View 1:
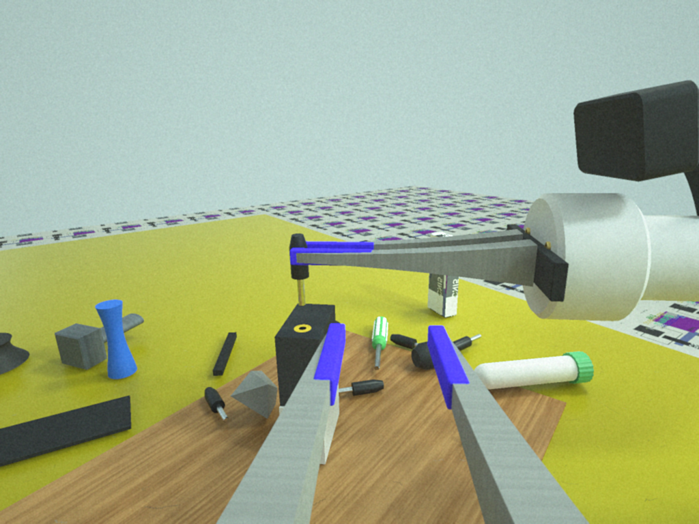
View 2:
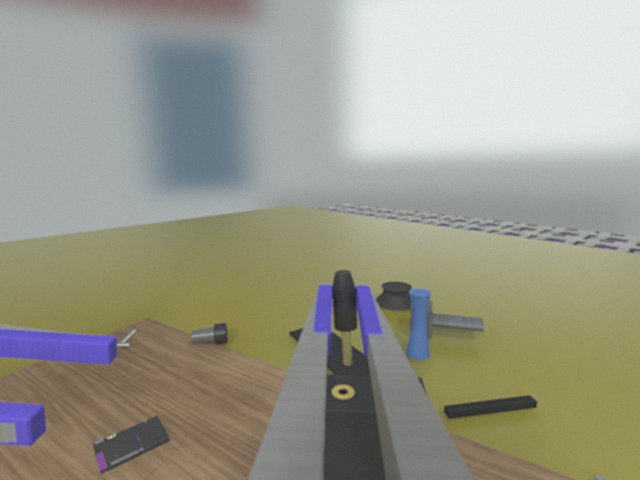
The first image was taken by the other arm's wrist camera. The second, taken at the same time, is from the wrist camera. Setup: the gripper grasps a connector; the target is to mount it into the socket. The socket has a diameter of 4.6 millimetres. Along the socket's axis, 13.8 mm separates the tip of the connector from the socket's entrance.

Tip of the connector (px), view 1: [302, 305]
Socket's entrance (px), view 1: [302, 328]
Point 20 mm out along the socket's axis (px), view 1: [300, 296]
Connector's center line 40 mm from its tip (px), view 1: [297, 239]
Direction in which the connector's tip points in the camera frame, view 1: [0.02, 0.94, 0.34]
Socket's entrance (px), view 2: [343, 391]
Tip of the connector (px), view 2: [347, 364]
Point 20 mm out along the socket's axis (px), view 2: [342, 351]
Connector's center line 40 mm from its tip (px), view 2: [343, 278]
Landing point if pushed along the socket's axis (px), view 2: [348, 391]
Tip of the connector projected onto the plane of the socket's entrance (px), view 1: [303, 326]
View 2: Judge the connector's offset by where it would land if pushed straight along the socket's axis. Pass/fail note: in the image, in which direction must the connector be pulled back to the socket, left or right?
Left
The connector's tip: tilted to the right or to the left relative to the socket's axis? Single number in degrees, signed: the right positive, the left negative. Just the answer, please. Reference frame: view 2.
2.5
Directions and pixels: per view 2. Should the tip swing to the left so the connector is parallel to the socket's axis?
Yes
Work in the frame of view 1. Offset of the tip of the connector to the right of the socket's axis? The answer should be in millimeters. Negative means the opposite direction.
0.5
